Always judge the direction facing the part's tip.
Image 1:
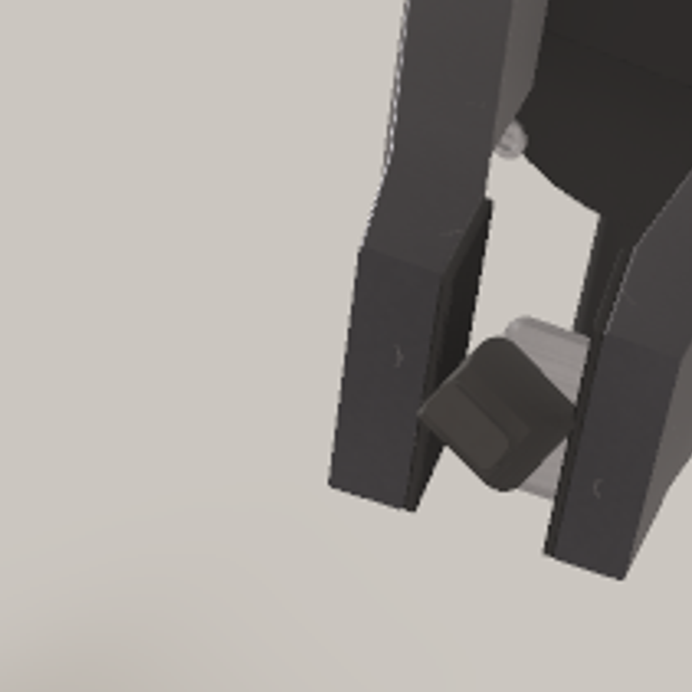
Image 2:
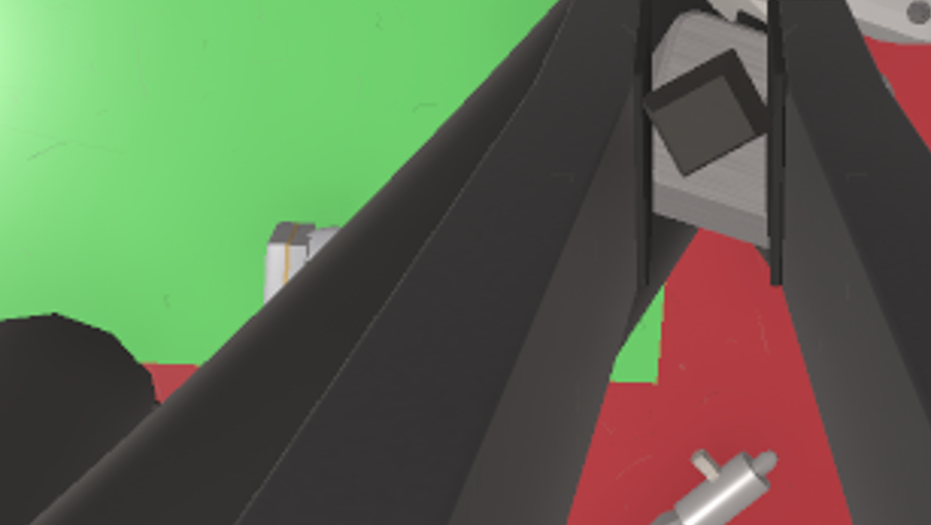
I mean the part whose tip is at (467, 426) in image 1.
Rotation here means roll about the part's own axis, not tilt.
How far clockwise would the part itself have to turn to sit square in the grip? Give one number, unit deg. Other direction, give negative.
-29

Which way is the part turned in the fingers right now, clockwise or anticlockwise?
clockwise

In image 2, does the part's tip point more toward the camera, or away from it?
away
